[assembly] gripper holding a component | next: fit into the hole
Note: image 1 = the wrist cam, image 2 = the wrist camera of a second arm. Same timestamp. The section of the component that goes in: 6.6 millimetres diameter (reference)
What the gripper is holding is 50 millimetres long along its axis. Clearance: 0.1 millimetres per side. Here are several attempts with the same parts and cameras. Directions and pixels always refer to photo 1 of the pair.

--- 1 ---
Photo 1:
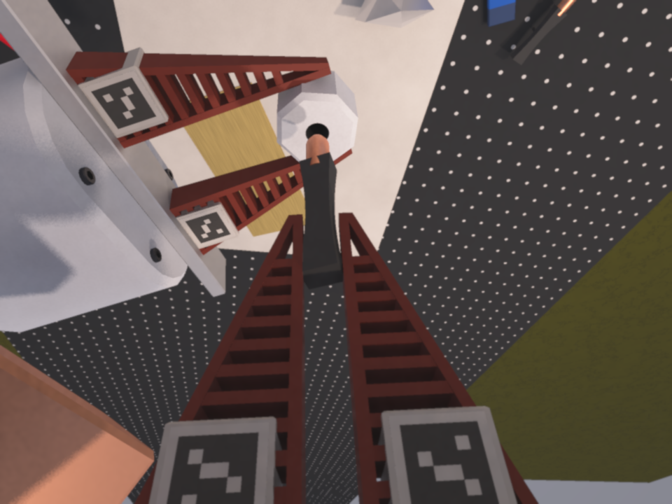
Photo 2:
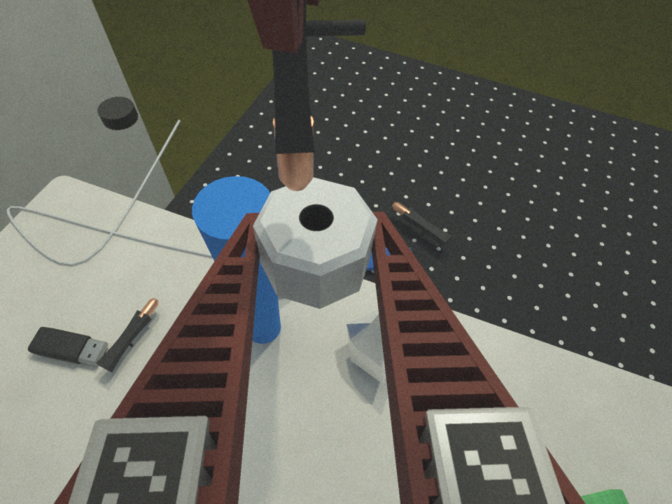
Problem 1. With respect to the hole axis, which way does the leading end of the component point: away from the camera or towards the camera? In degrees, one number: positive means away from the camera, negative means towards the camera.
0
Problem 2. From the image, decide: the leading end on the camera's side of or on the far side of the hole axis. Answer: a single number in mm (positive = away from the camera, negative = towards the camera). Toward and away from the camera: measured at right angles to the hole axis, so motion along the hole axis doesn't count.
-3.9
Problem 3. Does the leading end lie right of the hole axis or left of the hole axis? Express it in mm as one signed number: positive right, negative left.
-0.1
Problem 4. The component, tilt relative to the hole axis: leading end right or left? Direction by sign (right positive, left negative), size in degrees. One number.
0
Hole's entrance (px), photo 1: (317, 133)
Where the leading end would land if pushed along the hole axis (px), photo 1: (316, 122)
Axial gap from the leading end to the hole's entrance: 9.6 mm

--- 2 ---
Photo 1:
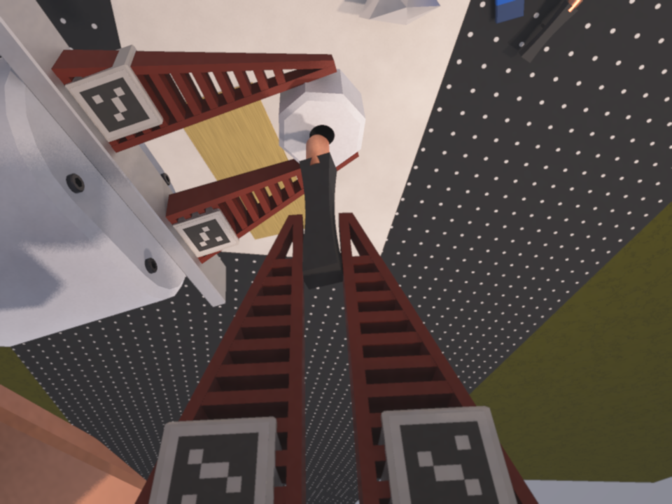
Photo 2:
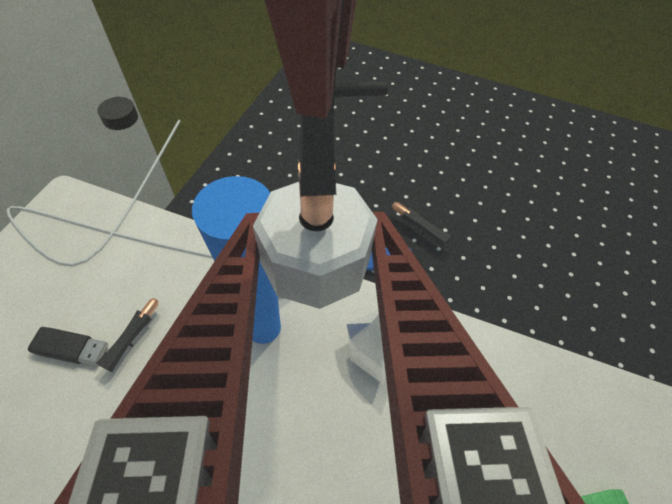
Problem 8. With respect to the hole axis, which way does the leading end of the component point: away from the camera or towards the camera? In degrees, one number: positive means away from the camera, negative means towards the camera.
0
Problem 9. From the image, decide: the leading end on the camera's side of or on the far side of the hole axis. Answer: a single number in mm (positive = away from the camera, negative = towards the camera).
+0.4
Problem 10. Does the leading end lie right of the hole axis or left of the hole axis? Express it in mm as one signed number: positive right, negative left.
-1.4
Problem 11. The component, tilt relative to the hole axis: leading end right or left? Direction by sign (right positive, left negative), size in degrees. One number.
0
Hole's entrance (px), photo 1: (322, 135)
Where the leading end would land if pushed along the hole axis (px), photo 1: (317, 137)
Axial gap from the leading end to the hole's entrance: 1.7 mm

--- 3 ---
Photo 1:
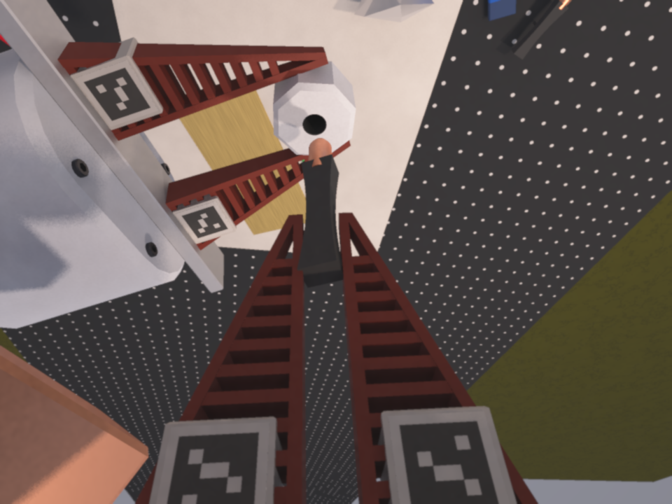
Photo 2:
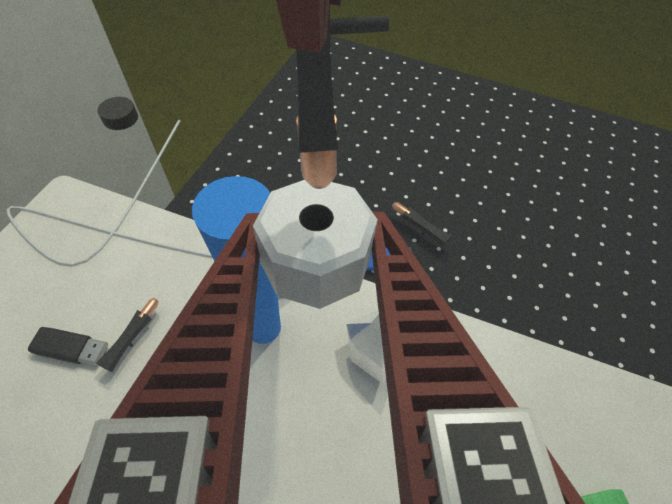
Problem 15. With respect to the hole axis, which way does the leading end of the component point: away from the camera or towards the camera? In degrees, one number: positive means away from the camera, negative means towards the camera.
+2
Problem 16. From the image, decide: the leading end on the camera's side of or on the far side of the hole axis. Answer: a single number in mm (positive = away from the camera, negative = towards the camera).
+0.3
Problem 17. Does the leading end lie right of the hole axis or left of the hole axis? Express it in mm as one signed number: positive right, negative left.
+1.4
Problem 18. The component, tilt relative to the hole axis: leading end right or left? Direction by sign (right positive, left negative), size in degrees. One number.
+1
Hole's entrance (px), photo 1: (314, 124)
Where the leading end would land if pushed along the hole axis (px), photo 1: (319, 125)
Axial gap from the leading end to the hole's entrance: 9.7 mm
